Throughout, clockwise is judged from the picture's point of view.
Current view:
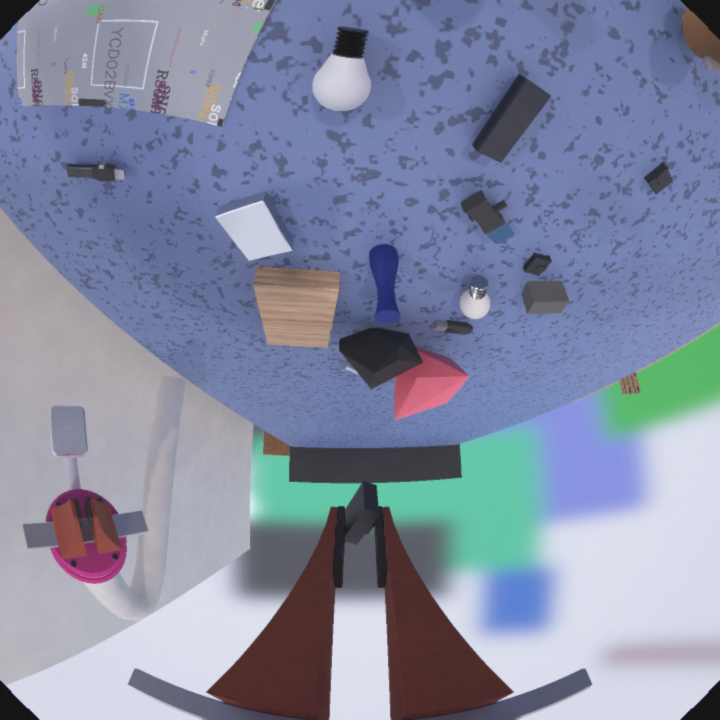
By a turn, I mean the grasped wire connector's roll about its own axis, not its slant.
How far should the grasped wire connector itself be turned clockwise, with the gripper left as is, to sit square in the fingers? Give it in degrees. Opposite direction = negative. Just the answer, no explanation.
-24
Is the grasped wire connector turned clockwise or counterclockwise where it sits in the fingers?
clockwise
